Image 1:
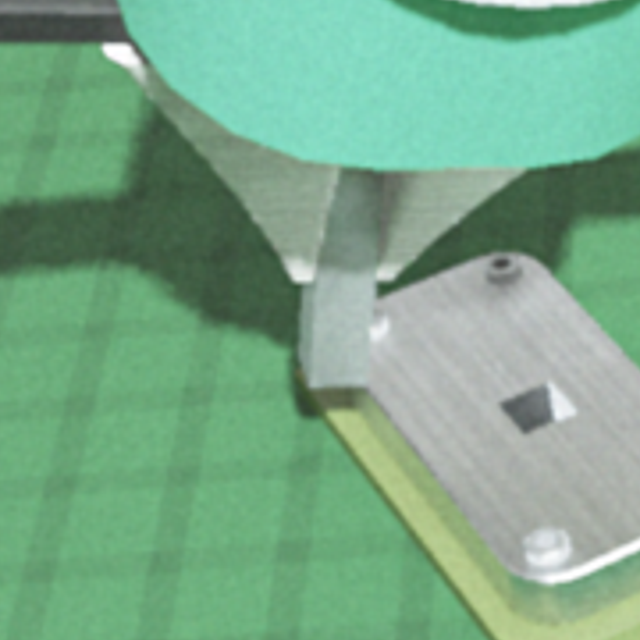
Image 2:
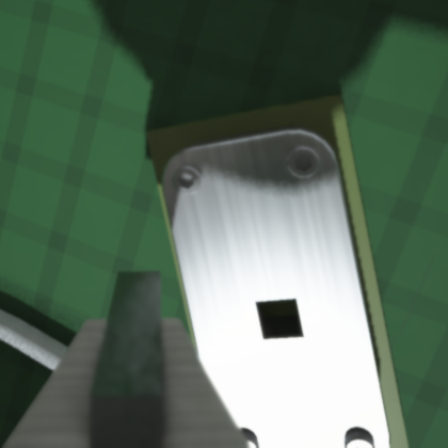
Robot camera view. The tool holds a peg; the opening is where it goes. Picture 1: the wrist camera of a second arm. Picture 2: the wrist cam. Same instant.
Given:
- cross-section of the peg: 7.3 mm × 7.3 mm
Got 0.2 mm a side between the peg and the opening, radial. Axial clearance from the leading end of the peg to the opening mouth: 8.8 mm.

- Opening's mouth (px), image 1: [536, 407]
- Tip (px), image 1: [333, 370]
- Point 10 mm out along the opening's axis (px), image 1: [525, 346]
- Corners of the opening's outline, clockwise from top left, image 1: [496, 403], [549, 381], [576, 412], [523, 435]
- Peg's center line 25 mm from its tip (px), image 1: [345, 192]
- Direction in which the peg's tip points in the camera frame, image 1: [-0.16, 0.78, 0.60]
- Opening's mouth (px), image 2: [279, 319]
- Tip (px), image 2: [139, 291]
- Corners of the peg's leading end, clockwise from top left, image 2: [118, 271], [160, 271], [160, 312], [118, 312]
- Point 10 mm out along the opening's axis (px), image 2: [279, 354]
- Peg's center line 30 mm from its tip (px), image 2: [126, 423]
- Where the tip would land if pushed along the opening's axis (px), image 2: [153, 268]
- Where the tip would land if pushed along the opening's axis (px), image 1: [346, 423]

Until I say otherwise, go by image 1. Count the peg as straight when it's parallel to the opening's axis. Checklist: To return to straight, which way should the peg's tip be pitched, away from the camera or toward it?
The tip should be pitched 5° away from the camera.

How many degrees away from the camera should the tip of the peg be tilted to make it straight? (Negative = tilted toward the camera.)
5°

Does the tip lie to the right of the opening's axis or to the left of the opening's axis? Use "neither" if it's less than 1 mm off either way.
Left

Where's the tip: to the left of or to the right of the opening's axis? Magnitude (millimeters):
Left, 24.1 mm

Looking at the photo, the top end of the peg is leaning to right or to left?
right

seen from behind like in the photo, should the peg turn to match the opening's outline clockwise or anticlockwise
anticlockwise

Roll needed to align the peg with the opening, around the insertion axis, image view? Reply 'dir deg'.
ccw 12

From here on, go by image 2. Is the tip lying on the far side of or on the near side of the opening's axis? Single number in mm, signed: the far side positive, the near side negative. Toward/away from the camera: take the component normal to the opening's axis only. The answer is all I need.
-0.8
